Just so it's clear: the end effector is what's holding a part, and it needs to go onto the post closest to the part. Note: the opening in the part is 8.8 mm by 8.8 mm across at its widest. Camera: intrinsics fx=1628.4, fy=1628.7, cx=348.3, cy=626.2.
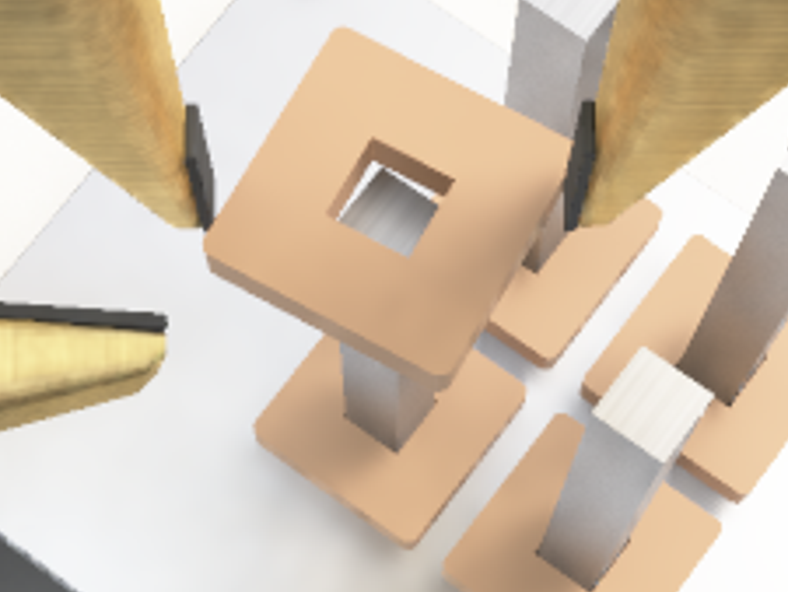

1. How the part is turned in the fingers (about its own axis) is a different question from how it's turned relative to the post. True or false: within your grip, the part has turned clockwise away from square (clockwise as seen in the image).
True

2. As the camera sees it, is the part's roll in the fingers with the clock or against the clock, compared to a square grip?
with the clock

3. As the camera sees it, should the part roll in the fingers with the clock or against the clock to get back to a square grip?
against the clock

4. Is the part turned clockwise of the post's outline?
No.
